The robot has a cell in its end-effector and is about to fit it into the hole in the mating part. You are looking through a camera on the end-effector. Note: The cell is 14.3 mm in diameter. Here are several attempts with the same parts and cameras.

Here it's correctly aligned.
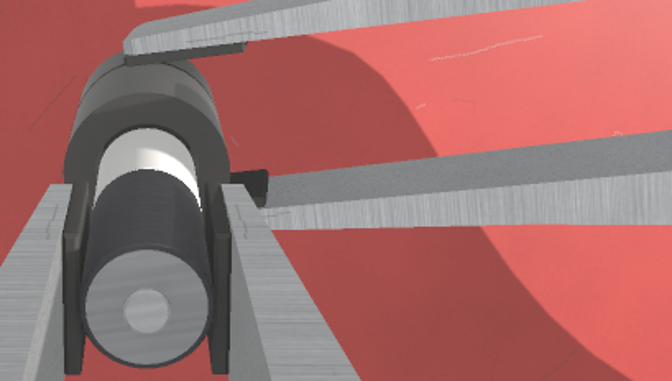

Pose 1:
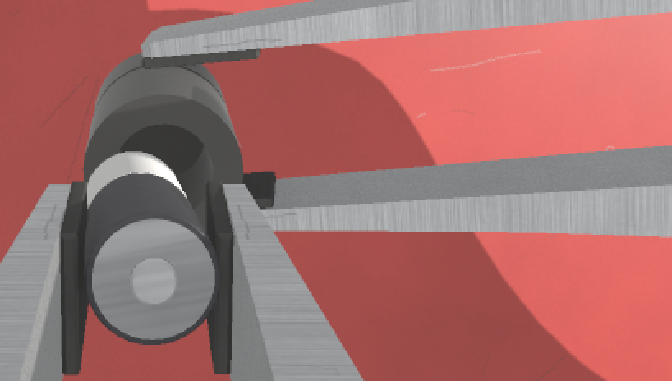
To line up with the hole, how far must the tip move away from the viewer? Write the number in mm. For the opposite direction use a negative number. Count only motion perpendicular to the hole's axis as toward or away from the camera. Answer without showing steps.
-1.9
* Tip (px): (132, 198)
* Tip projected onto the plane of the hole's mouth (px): (133, 184)
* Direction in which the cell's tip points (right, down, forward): [-0.07, -0.12, 0.99]

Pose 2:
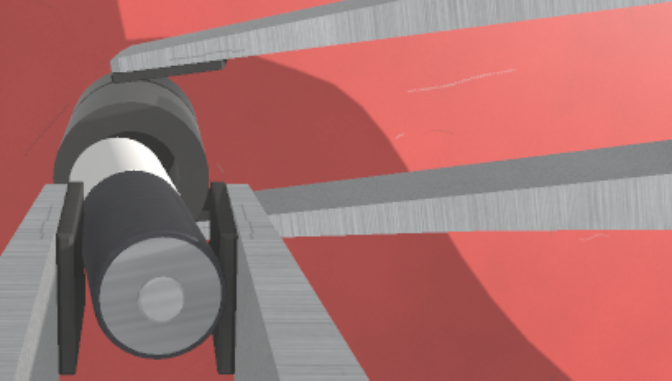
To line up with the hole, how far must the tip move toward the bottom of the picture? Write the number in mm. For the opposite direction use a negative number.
1.9
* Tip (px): (117, 184)
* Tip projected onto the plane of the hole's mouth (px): (118, 167)
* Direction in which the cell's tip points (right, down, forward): [-0.13, -0.20, 0.97]

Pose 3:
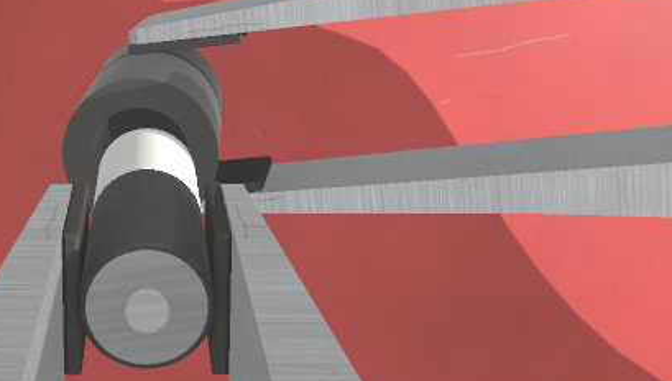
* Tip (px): (147, 174)
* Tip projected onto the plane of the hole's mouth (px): (152, 155)
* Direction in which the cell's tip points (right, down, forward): [-0.01, -0.25, 0.97]

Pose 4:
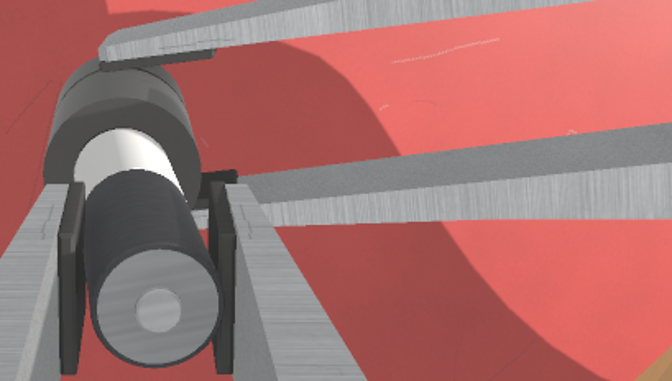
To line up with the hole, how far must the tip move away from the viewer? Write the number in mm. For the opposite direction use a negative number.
2.6
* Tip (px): (122, 174)
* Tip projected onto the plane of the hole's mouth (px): (122, 159)
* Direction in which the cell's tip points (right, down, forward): [-0.11, -0.25, 0.96]

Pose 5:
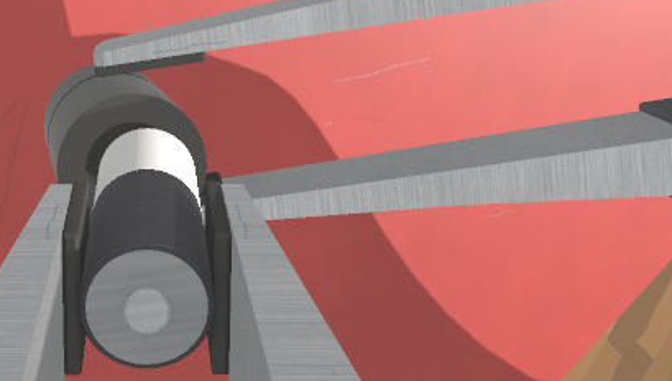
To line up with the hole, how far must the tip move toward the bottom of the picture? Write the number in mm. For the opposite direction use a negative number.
2.9
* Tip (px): (147, 174)
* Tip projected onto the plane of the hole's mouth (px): (132, 151)
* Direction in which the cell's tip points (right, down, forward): [-0.01, -0.25, 0.97]

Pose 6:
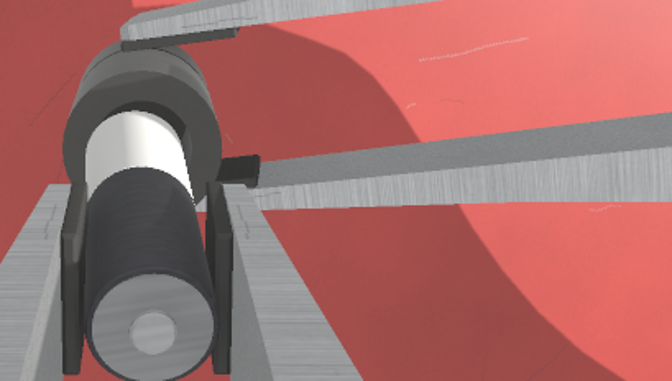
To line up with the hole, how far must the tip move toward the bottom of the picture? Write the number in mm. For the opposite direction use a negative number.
1.1
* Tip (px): (134, 155)
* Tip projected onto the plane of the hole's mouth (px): (134, 142)
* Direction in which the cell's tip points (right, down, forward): [-0.06, -0.35, 0.93]

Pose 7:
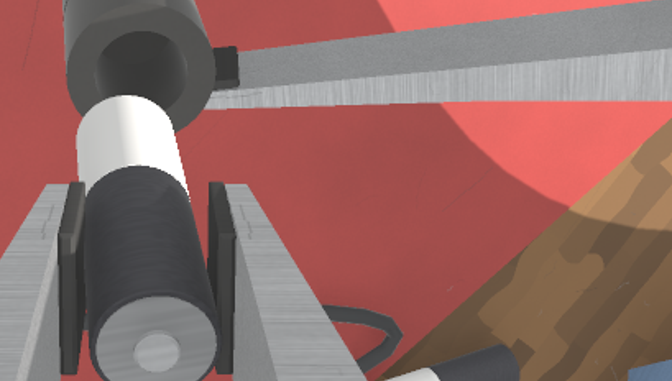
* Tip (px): (125, 138)
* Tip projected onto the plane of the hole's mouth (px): (115, 76)
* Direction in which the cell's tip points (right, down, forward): [-0.10, -0.44, 0.89]
